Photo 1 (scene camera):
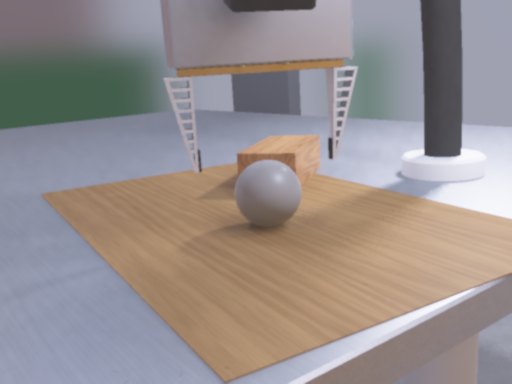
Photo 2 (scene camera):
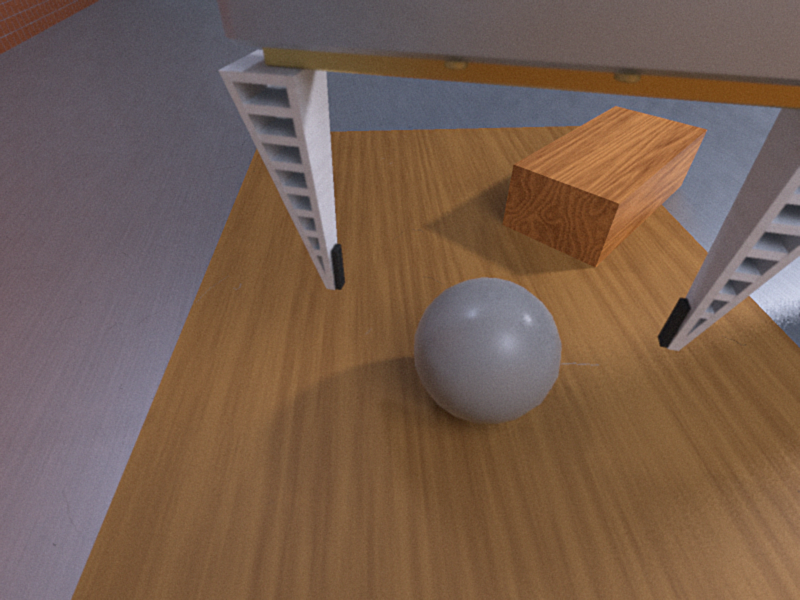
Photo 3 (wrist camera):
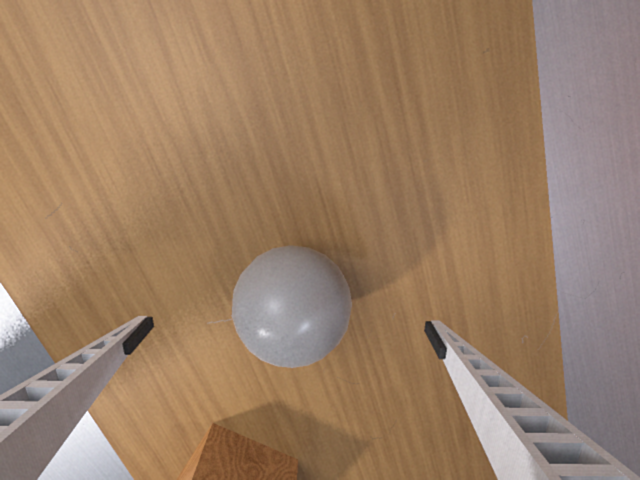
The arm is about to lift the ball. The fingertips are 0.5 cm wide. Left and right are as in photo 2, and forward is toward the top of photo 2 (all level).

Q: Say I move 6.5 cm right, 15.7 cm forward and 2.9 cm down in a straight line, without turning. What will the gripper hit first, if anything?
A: The block
